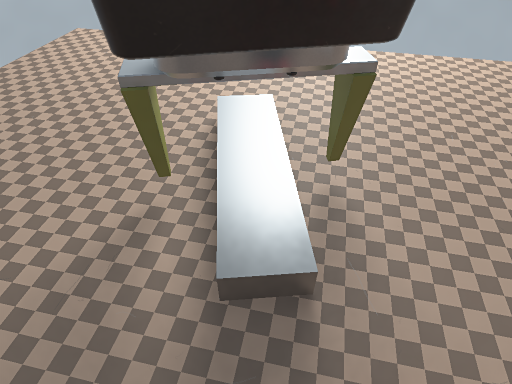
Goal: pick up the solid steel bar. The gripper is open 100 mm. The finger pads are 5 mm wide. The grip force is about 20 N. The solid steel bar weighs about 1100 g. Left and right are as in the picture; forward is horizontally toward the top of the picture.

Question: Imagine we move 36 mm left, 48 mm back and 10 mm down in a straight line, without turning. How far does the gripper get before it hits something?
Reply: About 41 mm
